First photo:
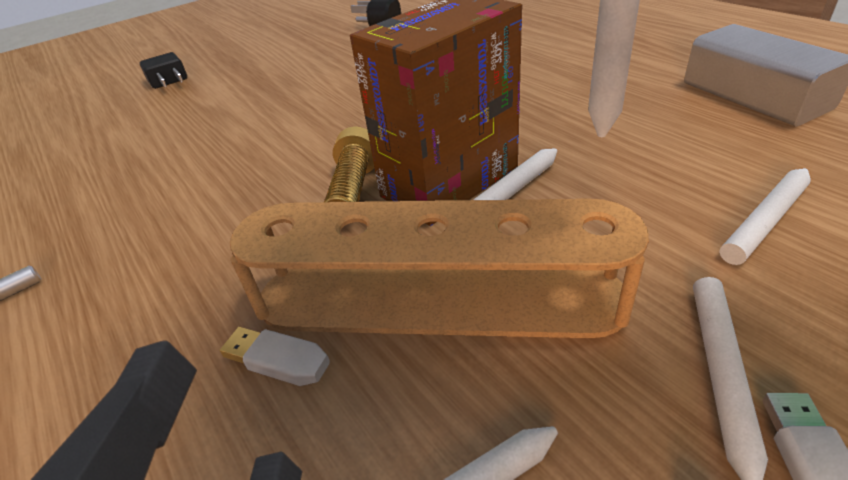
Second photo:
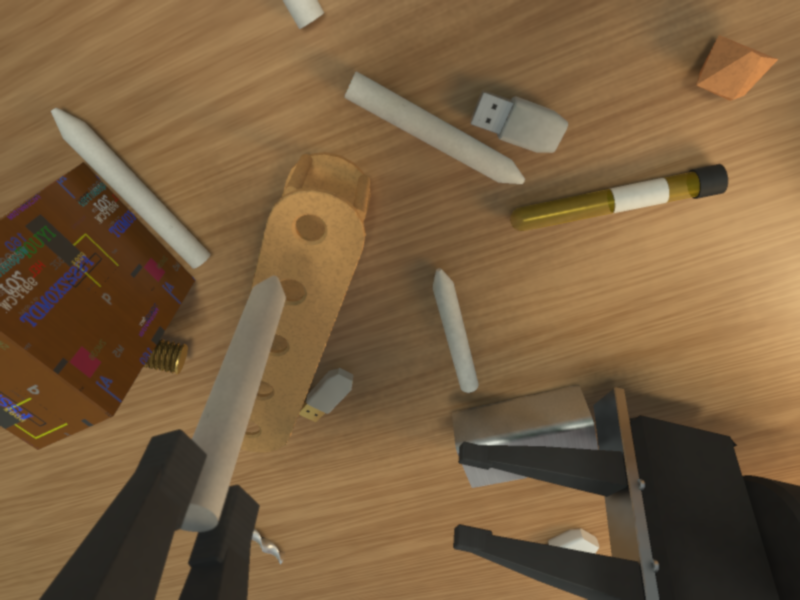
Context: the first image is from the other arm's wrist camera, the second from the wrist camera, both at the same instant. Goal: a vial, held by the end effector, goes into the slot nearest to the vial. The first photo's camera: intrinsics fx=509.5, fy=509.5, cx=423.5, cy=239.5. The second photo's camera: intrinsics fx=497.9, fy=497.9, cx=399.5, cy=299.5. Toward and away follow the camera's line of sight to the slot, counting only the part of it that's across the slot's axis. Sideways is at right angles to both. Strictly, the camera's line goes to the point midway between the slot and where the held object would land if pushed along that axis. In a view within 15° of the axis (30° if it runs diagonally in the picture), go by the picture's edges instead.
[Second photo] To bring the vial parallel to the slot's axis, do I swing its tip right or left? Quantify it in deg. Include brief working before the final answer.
Tip at x=274, y=278
50 mm back along its center line: x=230, y=404
If it were straight, that would be at x=227, y=402
The difference has a component of 2.9 px right
At about 4.57 px/mm, that's 2.9 / 4.57 = 0.6 mm
Its rear end leans asin(0.6 / 50) = 1° that way, so its tip points left
So: 1° right
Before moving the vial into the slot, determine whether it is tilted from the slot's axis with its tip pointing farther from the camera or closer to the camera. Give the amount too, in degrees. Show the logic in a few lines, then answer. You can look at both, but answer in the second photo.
Tip at x=274, y=278
50 mm back along its center line: x=230, y=404
If it were straight, that would be at x=227, y=402
The difference has a component of 1.8 px farther from the camera
At about 2.91 px/mm, that's 1.8 / 2.91 = 0.6 mm
Its rear end leans asin(0.6 / 50) = 1° that way, so its tip points closer to the camera
So: 1° closer
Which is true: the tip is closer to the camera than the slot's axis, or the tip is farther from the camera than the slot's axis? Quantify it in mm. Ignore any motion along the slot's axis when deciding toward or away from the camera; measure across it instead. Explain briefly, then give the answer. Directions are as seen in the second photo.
The second photo: tip at x=274, y=278, slot at x=309, y=229
The first photo: tip at x=601, y=135, slot at x=599, y=223
Let g be the gap along the axis, d the offset away from the second photo's camera, and s the offset to the right in the second photo
s ≈ -5.4 mm
In the second photo it looks 17.7 mm out along the axis: 0.5 g + 0.87 d + 0.03 s = 17.7
In the first photo it looks 27.6 mm out along the axis: 0.78 g - 0.12 d - 0.61 s = 27.6
Solving: g = 31.5 mm, d = 2.4 mm
So: 2.4 mm farther
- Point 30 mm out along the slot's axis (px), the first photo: x=611, y=148
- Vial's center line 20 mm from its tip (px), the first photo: x=609, y=74
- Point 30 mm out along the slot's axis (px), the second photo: x=294, y=275
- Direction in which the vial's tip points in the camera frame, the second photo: [0.00, -0.60, 0.80]
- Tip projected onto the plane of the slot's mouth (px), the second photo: x=292, y=230
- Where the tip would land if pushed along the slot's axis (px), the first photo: x=590, y=213
